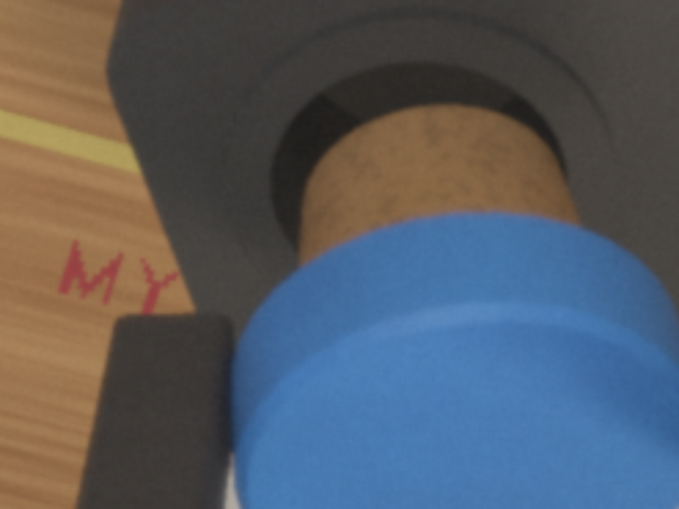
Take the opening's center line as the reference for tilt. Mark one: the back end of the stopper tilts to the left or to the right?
right

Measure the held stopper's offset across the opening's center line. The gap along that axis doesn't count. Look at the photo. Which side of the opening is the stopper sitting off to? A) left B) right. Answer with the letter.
B

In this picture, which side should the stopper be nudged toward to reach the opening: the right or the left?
It should be nudged toward the left.

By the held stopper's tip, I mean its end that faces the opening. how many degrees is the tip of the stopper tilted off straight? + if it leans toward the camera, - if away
+9°

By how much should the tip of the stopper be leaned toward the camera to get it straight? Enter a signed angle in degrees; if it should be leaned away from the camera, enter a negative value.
-9°

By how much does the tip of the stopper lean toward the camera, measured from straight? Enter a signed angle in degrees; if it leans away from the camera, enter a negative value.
9°
